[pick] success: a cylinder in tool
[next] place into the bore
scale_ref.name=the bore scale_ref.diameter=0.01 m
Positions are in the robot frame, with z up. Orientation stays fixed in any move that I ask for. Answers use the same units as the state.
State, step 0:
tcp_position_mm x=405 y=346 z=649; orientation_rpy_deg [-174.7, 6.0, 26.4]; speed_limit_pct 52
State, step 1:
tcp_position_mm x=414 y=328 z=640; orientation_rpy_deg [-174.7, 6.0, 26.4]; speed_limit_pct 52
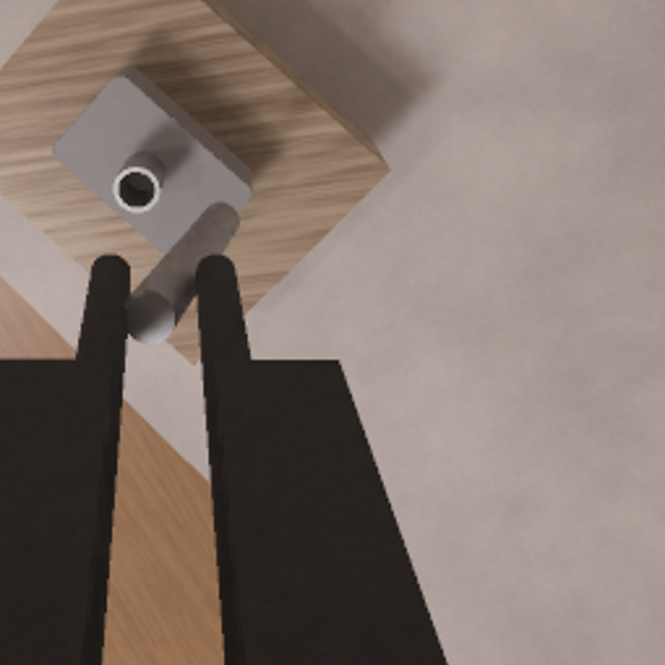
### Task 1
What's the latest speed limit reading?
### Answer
52%
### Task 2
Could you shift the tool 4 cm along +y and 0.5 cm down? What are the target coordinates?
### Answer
x=414 y=368 z=635
